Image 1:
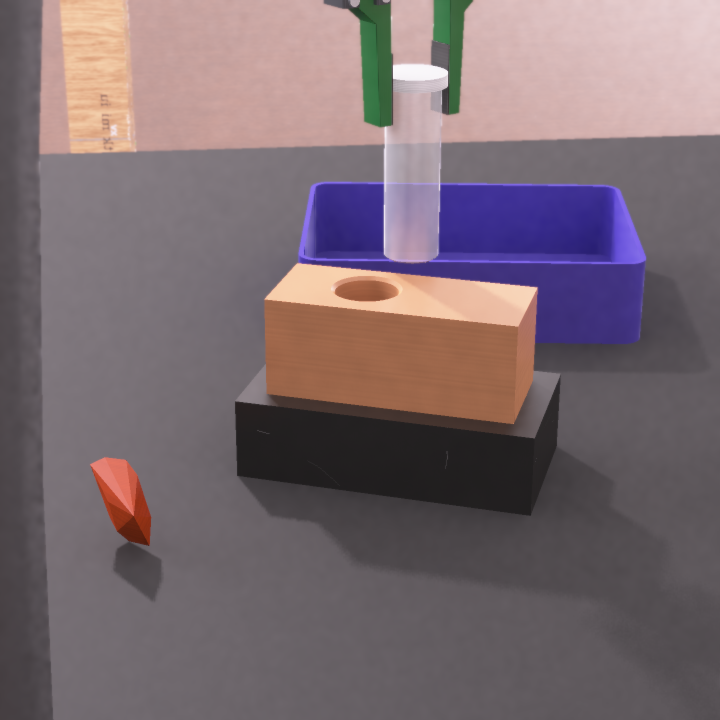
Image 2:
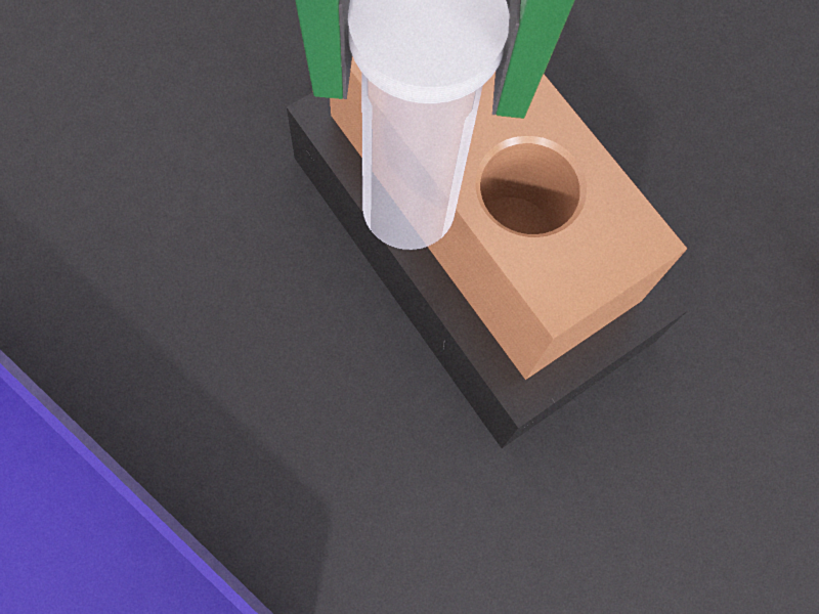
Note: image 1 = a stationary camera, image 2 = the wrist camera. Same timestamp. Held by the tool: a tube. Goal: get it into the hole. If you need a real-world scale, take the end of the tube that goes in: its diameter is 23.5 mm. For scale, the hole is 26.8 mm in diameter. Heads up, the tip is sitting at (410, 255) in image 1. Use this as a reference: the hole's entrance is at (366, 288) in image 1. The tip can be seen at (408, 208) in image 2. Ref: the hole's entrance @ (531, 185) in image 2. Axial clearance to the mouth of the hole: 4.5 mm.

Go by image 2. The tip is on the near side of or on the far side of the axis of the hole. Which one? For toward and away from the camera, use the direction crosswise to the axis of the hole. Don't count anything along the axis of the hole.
Near side
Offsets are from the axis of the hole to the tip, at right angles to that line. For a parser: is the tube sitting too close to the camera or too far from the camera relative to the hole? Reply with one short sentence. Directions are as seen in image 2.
It is too close to the camera.
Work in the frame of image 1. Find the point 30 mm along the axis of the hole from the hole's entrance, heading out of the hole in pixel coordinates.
(367, 219)
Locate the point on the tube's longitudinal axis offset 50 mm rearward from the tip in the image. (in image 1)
(412, 142)
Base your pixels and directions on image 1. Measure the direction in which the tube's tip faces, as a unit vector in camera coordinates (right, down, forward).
[0.00, 0.92, 0.40]
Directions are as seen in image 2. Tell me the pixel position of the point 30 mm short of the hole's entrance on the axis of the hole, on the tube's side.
(552, 129)
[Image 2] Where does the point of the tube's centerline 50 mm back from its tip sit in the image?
(419, 106)
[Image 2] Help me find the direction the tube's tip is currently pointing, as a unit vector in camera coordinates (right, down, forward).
[-0.04, 0.32, 0.95]
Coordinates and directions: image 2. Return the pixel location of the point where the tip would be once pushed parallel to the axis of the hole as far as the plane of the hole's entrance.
(408, 215)
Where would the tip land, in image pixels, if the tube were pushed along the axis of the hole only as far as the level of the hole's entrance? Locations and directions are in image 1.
(410, 265)
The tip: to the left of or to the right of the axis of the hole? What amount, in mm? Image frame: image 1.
Right, 19 mm
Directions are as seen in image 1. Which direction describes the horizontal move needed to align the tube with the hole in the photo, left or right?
Left
